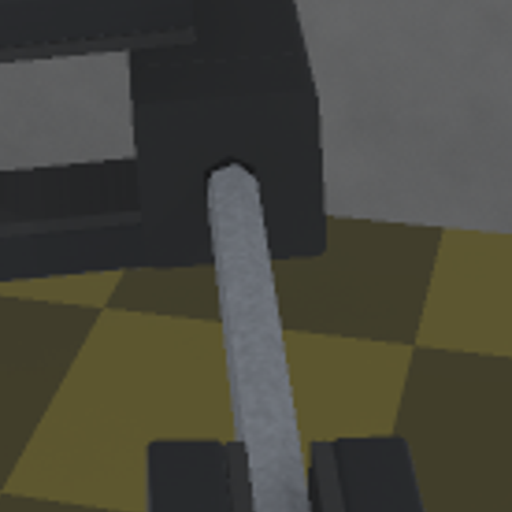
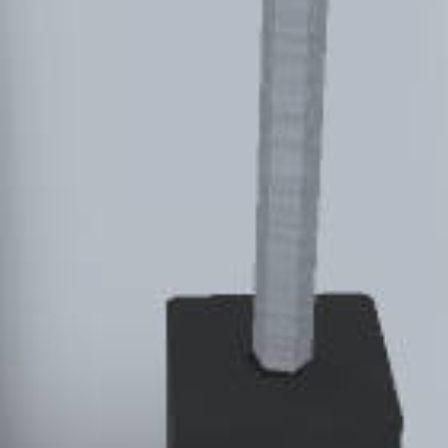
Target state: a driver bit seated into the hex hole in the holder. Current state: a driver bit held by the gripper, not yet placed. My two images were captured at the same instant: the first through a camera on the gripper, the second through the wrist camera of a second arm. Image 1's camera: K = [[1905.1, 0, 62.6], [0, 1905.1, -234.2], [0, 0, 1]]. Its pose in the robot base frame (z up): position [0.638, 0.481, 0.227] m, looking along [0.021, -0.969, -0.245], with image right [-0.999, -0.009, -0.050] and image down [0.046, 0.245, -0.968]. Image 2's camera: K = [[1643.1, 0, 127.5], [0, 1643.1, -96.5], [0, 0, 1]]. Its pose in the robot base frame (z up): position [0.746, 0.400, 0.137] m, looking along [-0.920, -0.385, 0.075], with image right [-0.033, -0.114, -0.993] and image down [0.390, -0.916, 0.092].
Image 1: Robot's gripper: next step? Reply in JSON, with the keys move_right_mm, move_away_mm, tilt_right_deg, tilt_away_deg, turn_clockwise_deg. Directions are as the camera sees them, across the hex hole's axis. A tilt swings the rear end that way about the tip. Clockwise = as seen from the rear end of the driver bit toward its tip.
{"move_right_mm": 0.0, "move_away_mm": -0.3, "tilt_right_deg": 0, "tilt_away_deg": 0, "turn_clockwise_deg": -13}
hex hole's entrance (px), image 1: (230, 181)
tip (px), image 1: (231, 184)
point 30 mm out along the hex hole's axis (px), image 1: (258, 372)
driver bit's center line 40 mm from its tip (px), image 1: (269, 456)
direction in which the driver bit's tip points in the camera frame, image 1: [0.00, -0.35, 0.94]
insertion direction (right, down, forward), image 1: [0.00, -0.35, 0.94]
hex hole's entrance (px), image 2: (278, 358)
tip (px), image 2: (282, 356)
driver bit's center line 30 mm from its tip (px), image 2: (292, 58)
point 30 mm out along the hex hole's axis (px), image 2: (288, 60)
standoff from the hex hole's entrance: 0.0 cm
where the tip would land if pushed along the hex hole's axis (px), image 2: (282, 358)
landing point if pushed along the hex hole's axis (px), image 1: (231, 184)
